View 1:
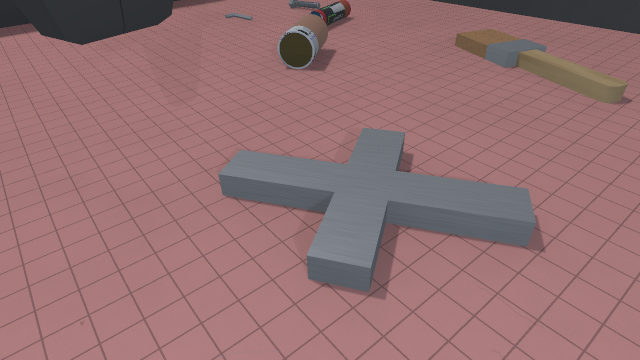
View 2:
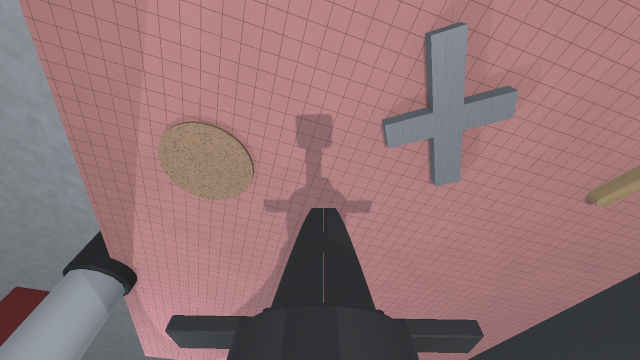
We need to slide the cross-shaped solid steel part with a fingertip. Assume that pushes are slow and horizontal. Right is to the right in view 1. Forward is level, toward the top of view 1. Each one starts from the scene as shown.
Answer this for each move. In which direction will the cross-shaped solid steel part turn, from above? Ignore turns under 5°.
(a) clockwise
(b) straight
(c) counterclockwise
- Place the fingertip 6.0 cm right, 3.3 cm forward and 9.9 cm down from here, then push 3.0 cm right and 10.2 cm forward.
c
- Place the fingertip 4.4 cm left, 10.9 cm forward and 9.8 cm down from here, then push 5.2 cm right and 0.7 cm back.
b
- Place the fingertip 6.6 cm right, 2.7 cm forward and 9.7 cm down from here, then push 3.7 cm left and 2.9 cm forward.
a
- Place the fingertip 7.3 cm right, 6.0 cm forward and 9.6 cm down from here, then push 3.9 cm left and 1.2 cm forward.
a
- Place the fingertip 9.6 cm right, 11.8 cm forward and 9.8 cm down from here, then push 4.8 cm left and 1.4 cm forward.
c
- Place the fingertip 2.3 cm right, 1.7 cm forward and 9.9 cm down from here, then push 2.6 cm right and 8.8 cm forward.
b
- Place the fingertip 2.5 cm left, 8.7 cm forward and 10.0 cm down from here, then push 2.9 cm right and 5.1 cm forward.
a
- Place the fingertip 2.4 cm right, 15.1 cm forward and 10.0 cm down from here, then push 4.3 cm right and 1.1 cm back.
a
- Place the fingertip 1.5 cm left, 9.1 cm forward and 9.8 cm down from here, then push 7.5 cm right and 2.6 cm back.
c
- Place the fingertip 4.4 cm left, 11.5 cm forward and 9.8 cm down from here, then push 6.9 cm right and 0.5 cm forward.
a
